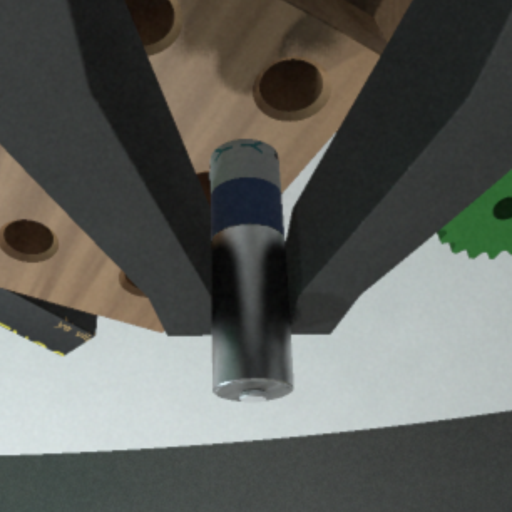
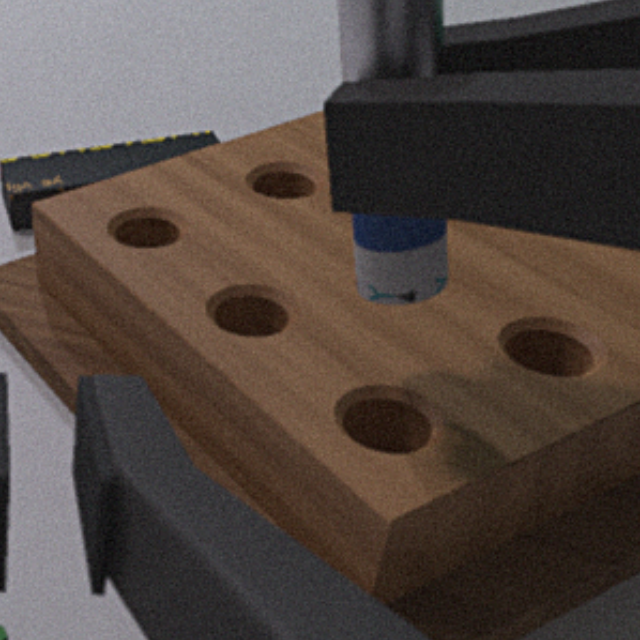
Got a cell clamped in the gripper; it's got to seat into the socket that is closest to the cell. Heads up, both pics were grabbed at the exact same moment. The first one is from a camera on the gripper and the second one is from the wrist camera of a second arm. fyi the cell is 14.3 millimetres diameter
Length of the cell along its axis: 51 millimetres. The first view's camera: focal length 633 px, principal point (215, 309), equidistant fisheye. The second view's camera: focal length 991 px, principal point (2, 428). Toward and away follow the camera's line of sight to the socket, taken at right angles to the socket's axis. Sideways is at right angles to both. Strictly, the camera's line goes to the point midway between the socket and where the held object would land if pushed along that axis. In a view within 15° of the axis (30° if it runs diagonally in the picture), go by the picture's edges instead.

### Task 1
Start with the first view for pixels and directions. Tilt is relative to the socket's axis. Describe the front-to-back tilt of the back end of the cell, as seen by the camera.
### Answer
Leaning away from the camera
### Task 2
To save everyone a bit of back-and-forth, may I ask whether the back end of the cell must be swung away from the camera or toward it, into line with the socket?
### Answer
Toward
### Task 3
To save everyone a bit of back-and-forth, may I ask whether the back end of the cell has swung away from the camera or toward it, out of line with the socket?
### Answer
Away
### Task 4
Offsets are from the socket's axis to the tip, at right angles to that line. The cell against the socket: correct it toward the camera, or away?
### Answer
toward the camera
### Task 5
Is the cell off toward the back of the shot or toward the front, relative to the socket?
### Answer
Toward the back
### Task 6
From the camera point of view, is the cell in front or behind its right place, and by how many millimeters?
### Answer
Behind, 2.6 mm
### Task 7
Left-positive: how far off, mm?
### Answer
12.8 mm
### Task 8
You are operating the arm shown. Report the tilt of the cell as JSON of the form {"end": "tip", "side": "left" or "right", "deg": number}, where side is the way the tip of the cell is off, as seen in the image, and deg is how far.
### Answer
{"end": "tip", "side": "right", "deg": 4}
